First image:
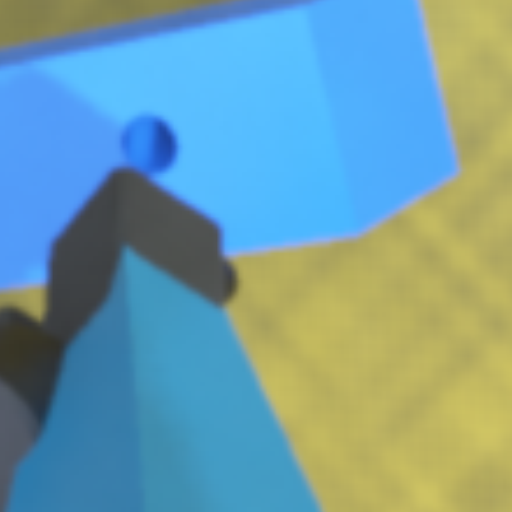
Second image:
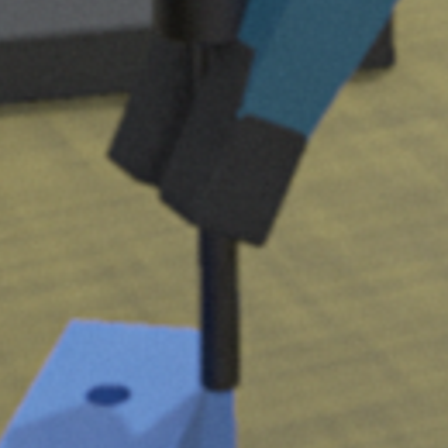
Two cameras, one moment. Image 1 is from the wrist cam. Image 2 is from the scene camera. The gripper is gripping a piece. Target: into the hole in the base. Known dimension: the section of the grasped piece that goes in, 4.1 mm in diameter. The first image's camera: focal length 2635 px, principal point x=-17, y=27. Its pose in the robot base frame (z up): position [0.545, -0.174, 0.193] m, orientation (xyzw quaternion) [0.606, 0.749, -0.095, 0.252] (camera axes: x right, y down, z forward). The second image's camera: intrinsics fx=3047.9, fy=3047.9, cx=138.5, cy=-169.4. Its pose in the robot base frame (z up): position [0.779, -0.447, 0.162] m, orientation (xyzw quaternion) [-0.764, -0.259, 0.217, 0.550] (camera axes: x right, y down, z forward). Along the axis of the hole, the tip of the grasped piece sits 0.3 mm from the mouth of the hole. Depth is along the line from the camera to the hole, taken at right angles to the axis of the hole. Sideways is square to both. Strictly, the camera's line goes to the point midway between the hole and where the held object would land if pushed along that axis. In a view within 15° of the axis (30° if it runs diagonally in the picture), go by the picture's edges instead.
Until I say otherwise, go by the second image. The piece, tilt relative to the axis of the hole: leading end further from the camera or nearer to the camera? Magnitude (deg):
nearer, 5°
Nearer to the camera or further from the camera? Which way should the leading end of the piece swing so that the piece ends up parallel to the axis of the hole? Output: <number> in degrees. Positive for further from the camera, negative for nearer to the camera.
5
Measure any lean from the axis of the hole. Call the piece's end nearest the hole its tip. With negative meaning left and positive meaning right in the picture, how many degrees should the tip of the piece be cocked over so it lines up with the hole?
2°
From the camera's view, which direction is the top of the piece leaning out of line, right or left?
Right
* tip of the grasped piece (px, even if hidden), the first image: x=214, y=277
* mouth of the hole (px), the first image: x=149, y=144
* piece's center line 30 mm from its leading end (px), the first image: x=57, y=390
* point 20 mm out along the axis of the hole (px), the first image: x=19, y=204
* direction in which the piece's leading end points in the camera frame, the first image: [0.41, -0.15, 0.90]
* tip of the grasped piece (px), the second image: x=219, y=387
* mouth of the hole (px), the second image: x=108, y=395
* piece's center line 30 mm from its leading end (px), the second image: x=216, y=91
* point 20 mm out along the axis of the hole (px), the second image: x=98, y=206
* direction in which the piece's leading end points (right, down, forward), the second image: [0.02, 0.98, 0.22]
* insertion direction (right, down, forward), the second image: [0.05, 0.95, 0.30]
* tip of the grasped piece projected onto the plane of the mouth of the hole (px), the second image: x=220, y=390
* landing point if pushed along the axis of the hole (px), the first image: x=215, y=276
